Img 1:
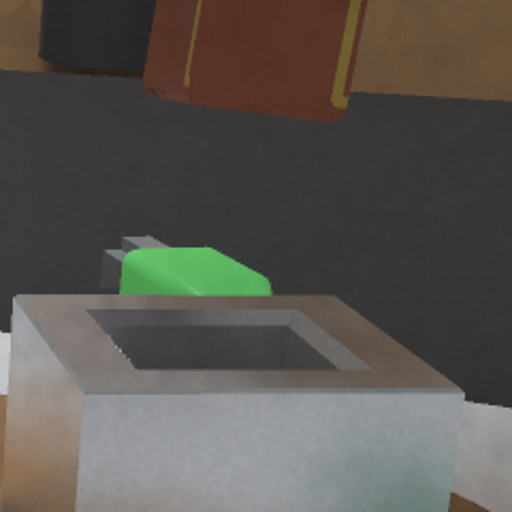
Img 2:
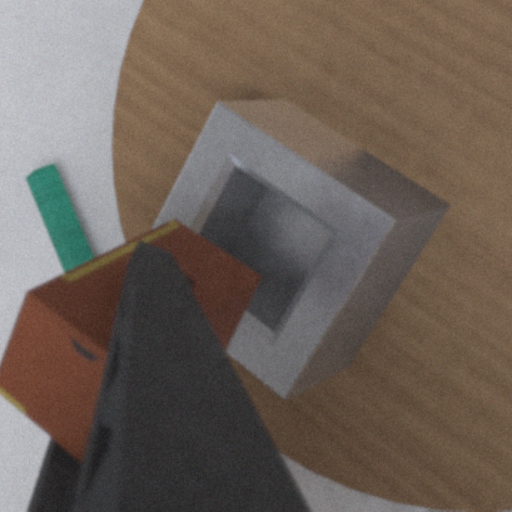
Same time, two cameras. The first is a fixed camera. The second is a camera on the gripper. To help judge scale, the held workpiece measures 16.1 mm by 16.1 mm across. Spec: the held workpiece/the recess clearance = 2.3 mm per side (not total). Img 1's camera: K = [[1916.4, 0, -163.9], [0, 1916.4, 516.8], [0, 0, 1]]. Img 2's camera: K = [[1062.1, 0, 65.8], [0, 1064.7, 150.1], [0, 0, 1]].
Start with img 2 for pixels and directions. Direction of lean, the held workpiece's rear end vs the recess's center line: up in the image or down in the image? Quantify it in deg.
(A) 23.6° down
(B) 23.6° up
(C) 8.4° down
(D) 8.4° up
C
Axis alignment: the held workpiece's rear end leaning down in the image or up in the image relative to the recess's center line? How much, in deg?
down, 8.4°
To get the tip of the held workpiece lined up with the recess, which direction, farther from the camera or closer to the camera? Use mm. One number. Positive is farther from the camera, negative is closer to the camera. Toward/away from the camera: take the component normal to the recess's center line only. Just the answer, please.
2.3
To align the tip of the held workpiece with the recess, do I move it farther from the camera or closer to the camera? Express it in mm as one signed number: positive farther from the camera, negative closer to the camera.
2.3
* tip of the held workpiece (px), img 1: [238, 109]
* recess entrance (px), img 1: [221, 337]
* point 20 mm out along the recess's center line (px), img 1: [241, 143]
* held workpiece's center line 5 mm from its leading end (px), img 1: [247, 58]
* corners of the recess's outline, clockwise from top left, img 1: [101, 312], [288, 312], [353, 365], [148, 366]
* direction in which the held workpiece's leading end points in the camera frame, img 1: [-0.13, 0.96, 0.25]
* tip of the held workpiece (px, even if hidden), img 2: [200, 287]
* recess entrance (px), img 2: [250, 249]
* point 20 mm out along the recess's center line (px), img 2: [190, 264]
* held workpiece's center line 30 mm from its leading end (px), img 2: [89, 356]
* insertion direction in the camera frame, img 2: [0.61, -0.05, 0.79]
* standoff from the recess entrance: 22.7 mm
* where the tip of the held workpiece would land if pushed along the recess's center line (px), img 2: [268, 267]
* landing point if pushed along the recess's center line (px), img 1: [217, 326]
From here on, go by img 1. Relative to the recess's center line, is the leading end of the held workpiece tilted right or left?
left
